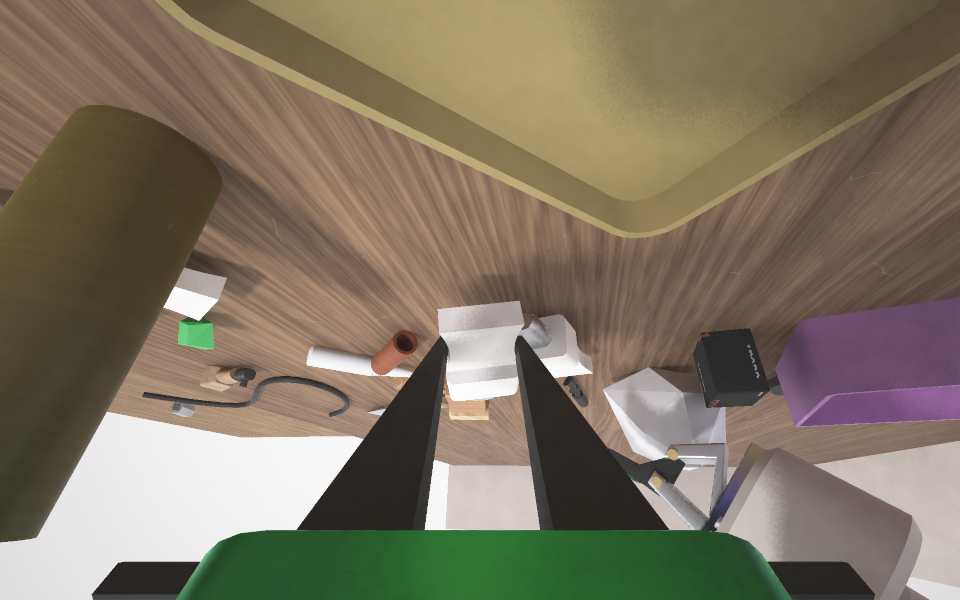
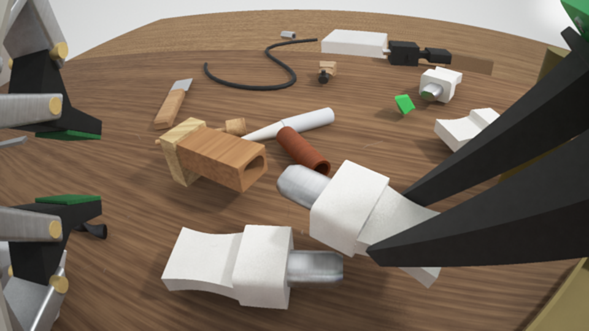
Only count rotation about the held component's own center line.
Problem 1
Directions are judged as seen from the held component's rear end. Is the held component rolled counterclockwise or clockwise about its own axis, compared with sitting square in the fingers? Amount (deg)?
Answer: Counterclockwise, 7°
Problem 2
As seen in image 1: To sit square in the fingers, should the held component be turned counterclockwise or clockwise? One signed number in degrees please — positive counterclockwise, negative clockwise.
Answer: -7
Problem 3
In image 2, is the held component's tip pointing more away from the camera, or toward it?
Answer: Away
